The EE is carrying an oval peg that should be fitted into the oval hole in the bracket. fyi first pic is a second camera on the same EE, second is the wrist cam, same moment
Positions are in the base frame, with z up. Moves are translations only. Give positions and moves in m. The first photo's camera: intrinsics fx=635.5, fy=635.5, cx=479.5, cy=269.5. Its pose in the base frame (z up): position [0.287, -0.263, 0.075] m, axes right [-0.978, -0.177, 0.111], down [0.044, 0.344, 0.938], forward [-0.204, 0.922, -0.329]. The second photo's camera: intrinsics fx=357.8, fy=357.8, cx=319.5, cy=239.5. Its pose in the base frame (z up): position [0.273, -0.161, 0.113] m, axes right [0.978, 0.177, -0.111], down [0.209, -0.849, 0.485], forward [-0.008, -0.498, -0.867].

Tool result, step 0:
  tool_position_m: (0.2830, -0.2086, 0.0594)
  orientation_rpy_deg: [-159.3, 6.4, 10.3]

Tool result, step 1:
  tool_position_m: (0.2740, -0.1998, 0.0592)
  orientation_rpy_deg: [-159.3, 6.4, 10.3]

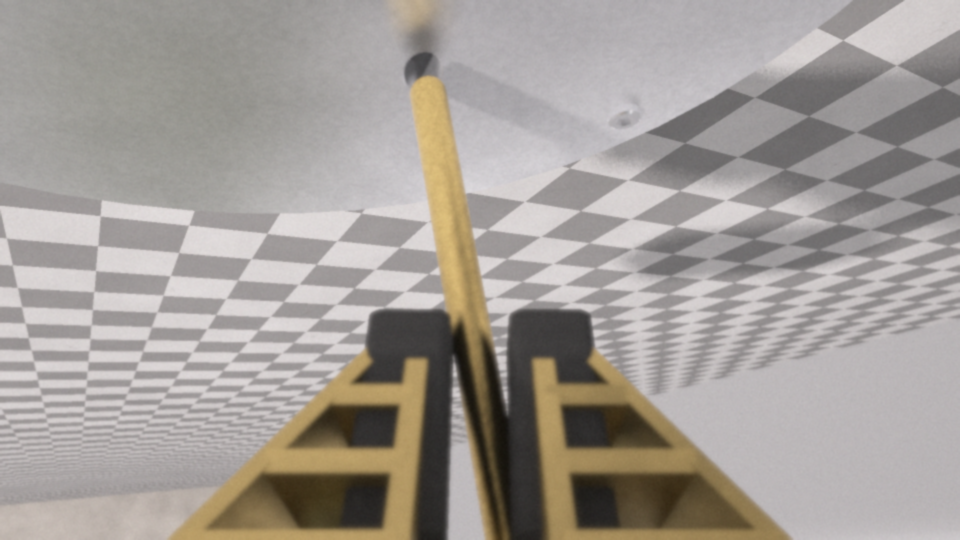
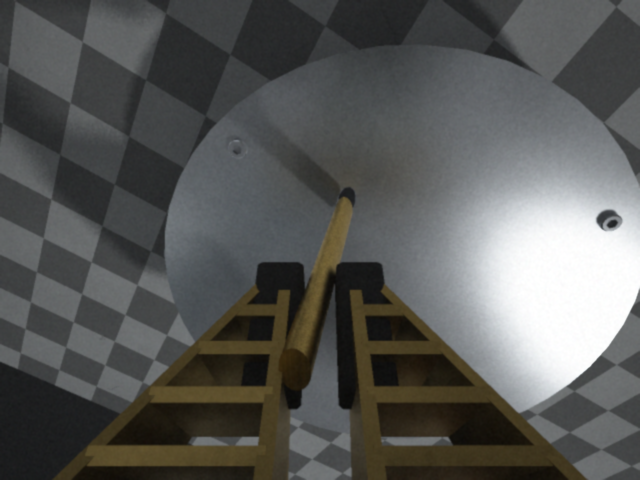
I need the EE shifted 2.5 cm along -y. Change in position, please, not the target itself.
(0.0000, -0.0250, 0.0000)
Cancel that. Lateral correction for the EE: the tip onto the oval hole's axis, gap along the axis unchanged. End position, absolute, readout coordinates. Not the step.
(0.2742, -0.1987, 0.0592)
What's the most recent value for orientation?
[-159.3, 6.4, 10.3]
